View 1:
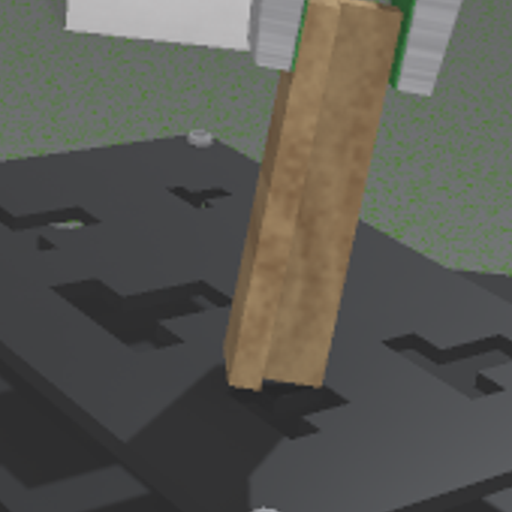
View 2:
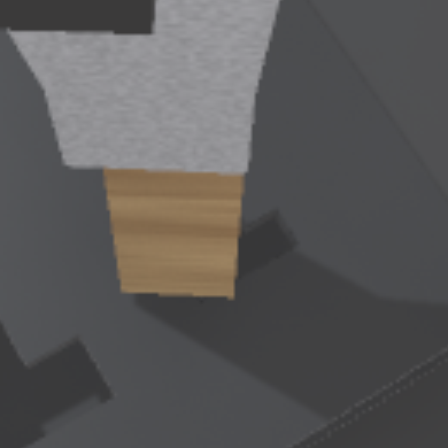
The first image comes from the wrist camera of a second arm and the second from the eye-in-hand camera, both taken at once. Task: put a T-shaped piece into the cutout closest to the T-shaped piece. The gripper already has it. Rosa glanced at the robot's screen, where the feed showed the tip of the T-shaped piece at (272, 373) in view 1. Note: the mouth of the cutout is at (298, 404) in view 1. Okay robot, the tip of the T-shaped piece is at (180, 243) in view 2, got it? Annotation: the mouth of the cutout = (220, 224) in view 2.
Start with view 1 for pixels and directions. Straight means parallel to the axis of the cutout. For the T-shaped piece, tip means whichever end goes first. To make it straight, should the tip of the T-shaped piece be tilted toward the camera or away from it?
The tip should be tilted 5° away from the camera.

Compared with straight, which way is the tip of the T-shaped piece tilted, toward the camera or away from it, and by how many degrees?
Toward the camera, 5°

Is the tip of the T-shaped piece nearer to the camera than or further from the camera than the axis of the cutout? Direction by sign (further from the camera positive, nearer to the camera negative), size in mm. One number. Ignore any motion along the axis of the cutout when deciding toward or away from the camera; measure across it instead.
5.7

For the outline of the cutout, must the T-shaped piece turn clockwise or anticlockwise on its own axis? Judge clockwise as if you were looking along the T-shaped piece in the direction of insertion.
anticlockwise

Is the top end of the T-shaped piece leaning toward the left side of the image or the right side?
Right side
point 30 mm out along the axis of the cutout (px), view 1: (319, 254)
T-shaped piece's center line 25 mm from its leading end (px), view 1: (299, 247)
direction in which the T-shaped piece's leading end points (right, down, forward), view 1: [-0.20, 0.96, 0.18]
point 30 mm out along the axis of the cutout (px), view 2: (237, 157)
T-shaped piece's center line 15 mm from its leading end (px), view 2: (179, 204)
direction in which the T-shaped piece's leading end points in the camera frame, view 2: [0.02, 0.39, 0.92]
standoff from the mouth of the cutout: 2.6 mm
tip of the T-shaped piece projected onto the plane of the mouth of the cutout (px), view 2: (179, 247)
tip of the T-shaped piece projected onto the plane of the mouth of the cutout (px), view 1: (271, 385)

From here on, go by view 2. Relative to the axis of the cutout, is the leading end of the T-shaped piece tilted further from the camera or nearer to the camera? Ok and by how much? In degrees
4° nearer

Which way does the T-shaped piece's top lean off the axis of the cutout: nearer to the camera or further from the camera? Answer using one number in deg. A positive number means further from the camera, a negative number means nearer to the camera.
4

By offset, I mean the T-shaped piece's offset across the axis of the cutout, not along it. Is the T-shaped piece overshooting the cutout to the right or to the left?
left

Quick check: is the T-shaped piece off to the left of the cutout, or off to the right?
It's off to the left.
